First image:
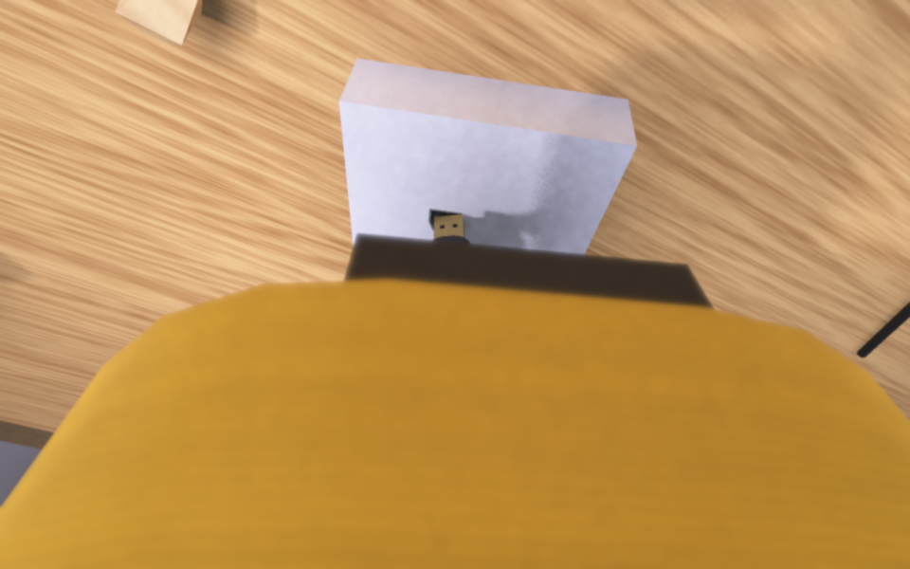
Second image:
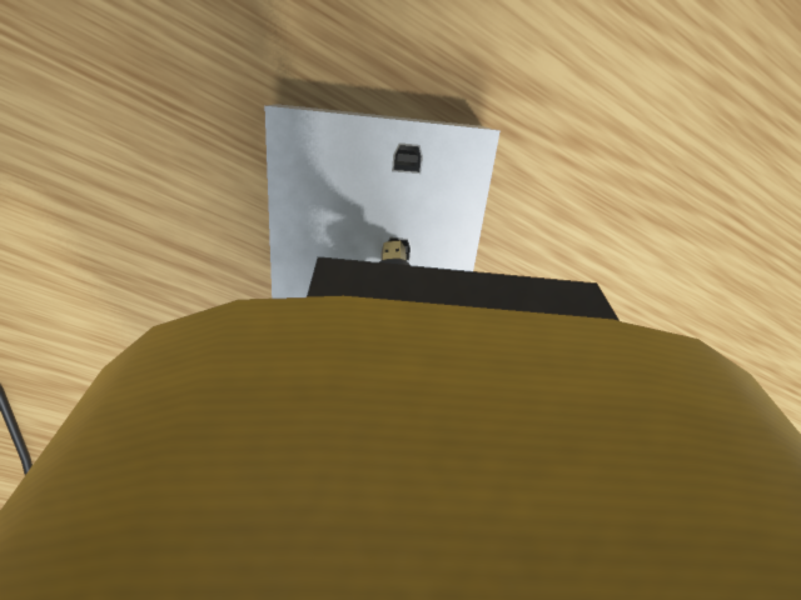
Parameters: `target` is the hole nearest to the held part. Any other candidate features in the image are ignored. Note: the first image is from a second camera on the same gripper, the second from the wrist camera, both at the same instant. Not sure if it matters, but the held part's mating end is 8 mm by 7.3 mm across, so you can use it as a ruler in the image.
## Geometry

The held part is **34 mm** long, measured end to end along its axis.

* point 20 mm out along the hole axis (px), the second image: (404, 272)
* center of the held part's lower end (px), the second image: (393, 250)
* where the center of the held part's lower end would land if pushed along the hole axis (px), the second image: (393, 249)

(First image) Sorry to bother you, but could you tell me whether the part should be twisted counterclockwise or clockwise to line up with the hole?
Clockwise

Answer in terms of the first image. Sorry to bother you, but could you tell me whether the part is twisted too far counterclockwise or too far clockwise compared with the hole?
Counterclockwise
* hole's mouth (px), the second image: (398, 249)
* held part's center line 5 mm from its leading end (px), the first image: (450, 235)

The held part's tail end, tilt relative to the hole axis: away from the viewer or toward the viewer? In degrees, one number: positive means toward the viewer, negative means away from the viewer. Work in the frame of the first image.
13.7

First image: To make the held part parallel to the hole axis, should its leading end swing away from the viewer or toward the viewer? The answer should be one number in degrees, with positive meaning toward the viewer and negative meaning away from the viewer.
13.7
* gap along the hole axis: 1 mm
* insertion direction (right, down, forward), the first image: [0.10, -0.79, 0.60]
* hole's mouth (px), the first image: (444, 221)
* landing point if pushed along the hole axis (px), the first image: (450, 222)
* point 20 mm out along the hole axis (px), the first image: (436, 275)

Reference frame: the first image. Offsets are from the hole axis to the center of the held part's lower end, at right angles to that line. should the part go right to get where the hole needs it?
no

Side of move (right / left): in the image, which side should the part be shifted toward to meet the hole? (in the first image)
Left
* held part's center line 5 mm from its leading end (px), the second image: (393, 258)
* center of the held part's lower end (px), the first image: (450, 226)
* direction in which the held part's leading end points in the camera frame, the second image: [0.00, -0.64, 0.77]

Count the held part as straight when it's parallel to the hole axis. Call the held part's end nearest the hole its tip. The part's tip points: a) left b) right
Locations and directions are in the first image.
a

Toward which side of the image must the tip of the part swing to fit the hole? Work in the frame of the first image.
Right

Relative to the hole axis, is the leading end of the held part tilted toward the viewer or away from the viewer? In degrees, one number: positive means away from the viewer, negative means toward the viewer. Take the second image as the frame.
-11.5

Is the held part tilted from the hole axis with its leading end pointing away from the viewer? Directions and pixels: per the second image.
no
